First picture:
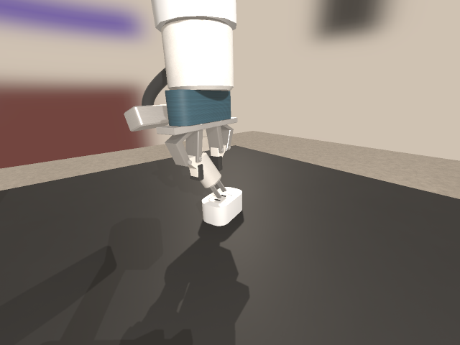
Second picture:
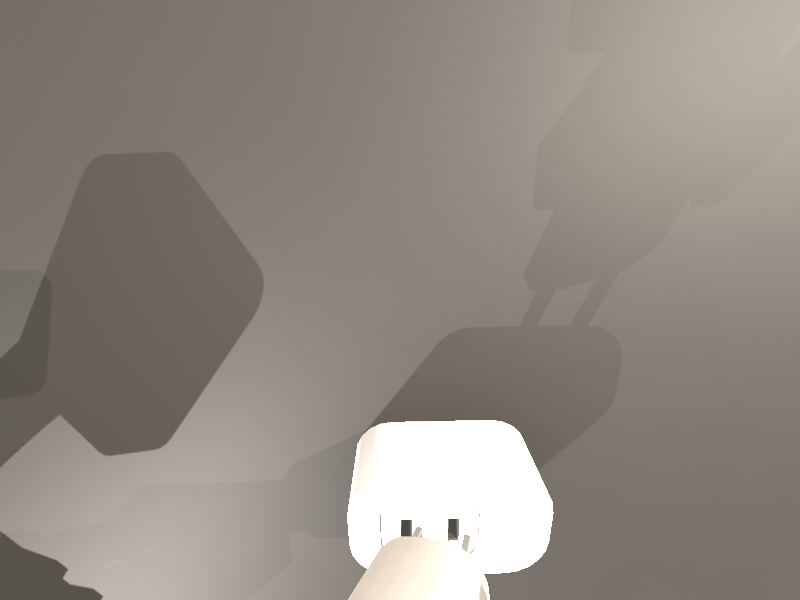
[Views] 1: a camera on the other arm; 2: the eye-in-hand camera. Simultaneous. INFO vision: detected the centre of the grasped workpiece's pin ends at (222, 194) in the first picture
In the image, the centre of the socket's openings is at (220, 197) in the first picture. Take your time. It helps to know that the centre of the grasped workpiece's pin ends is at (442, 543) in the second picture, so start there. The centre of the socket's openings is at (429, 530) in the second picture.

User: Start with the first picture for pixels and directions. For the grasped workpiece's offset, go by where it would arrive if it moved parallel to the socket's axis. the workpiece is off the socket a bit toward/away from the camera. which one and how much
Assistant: away, 2.1 mm
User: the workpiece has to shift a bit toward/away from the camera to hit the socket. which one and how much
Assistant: toward, 2.1 mm
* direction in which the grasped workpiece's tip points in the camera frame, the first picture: [0.53, 0.80, 0.28]
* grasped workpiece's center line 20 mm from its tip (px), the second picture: (428, 587)
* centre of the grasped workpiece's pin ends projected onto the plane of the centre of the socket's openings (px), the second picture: (441, 532)
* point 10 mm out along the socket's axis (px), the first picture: (220, 190)
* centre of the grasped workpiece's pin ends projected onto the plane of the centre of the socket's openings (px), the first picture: (222, 196)
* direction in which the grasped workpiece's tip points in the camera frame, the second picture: [0.26, 0.13, 0.96]
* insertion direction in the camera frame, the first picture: [0.02, 0.94, 0.34]
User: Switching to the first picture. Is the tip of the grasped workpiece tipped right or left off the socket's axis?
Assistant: right
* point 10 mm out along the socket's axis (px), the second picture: (433, 566)
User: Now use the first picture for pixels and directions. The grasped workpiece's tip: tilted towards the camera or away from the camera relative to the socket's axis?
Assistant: towards
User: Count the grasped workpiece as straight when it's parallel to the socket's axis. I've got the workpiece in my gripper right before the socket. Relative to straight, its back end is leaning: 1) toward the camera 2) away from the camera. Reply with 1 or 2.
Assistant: 2
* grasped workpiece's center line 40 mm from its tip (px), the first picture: (203, 167)
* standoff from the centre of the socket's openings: 3.1 mm
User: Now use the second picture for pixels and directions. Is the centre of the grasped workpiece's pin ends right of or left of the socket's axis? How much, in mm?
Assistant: right, 3.1 mm
